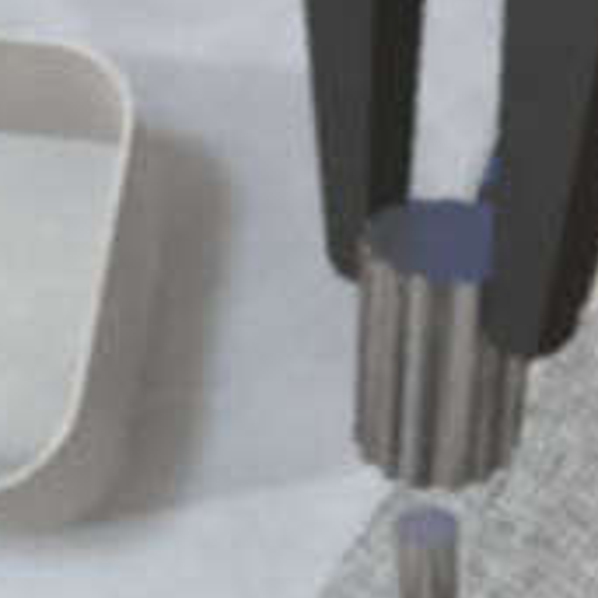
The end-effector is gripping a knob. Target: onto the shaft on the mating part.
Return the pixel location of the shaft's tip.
[426, 525]
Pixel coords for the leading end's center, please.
[436, 436]
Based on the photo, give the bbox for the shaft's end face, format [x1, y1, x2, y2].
[393, 506, 459, 545]
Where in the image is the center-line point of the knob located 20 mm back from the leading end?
[449, 269]
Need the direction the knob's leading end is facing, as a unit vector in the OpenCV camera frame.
[-0.10, 0.90, 0.42]
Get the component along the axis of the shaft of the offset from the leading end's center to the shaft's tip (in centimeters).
1.05 cm
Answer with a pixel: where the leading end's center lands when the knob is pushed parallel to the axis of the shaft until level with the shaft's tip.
[438, 524]
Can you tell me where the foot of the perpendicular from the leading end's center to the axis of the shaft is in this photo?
[424, 437]
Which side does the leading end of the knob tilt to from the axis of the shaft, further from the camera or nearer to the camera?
further
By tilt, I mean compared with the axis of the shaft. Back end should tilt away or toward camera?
away
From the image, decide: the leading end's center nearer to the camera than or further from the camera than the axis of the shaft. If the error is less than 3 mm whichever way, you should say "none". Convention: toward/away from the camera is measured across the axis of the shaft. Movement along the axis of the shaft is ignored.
none
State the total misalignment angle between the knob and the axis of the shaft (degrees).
8°
